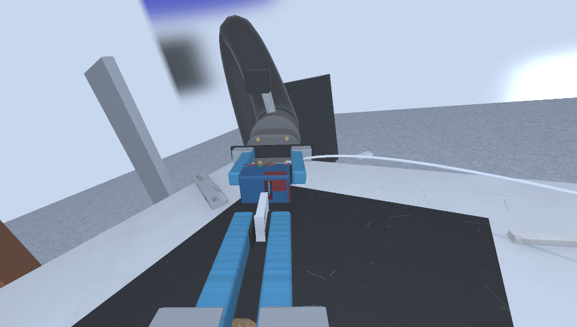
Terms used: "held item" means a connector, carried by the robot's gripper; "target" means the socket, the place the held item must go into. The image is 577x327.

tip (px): [264, 201]
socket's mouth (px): [268, 190]
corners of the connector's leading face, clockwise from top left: [260, 192], [267, 192], [269, 211], [262, 211]
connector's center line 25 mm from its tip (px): [260, 224]
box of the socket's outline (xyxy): [263, 180, 272, 199]
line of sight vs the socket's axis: 29.0°
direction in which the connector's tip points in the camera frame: [0.00, -0.37, 0.93]
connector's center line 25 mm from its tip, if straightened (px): [260, 224]
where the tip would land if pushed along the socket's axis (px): [266, 192]
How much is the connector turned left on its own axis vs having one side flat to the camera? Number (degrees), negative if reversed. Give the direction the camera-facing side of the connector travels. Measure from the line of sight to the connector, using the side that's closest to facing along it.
12.1
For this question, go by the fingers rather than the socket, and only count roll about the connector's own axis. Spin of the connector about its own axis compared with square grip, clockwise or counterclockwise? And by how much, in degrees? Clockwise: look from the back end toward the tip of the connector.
0.0°
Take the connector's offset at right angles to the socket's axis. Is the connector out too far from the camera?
Yes
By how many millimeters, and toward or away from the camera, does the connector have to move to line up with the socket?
1.5 mm toward the camera.
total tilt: 0.5°
